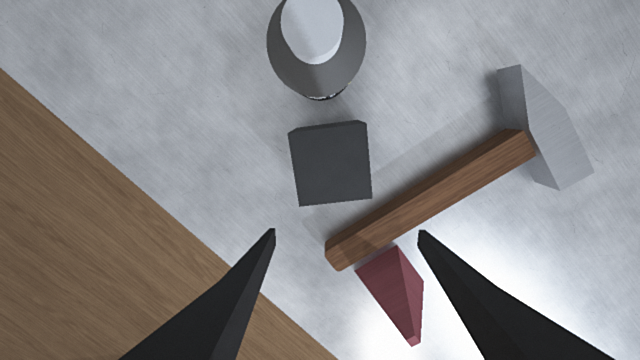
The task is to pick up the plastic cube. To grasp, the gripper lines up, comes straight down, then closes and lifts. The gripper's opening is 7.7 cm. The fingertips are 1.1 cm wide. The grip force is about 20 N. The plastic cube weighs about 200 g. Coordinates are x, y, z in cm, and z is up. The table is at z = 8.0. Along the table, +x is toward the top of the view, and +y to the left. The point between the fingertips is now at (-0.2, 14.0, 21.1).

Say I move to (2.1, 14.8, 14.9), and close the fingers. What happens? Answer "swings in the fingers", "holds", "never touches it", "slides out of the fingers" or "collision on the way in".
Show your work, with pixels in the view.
Open fingertips: (280, 170) and (382, 170)
Their height above the table: 6.9 cm
Way in: clear.
Between the pads: nothing. They close 0.9 cm short of it.
Answer: never touches it
